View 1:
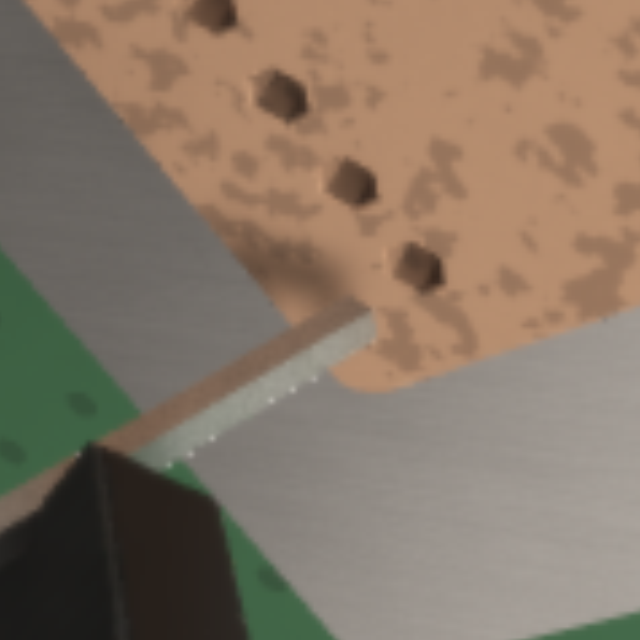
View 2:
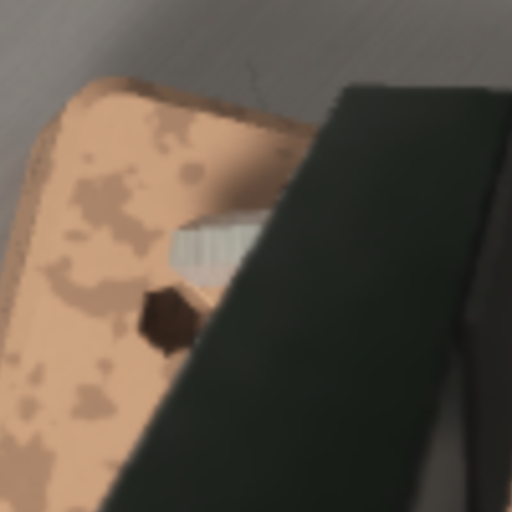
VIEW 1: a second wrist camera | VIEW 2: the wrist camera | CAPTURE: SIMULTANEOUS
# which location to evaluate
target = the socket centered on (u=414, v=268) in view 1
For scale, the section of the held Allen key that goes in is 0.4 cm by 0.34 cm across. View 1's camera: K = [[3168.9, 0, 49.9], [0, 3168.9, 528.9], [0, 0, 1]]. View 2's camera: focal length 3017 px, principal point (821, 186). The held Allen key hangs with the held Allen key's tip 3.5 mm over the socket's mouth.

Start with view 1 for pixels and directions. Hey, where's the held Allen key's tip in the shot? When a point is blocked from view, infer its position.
(356, 320)
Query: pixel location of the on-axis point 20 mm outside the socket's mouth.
(295, 475)
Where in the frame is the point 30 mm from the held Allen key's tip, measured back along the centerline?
(53, 501)
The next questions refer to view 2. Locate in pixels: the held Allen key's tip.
(195, 251)
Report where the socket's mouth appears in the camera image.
(175, 318)
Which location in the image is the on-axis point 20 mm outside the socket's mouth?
(234, 297)
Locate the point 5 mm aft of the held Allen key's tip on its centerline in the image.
(241, 248)
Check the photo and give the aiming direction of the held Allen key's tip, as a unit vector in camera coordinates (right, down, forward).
[-0.66, 0.05, 0.75]
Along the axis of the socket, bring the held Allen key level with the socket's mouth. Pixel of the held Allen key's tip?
(185, 255)
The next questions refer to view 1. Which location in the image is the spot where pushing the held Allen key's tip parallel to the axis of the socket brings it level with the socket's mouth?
(376, 286)
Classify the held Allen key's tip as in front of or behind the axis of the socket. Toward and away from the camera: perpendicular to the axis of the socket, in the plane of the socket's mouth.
behind
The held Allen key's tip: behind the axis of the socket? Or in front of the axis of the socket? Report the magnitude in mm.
behind, 3 mm
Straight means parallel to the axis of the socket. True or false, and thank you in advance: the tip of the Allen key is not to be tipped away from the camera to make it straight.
True
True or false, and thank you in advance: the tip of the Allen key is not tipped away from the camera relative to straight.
False
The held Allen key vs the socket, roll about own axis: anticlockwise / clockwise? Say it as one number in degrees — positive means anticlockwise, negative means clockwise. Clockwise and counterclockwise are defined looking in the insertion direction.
11
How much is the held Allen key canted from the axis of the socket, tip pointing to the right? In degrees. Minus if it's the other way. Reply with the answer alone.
20
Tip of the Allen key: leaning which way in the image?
Right
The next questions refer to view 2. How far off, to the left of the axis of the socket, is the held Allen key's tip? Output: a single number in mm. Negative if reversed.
0
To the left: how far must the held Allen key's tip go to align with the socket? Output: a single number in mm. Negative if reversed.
0
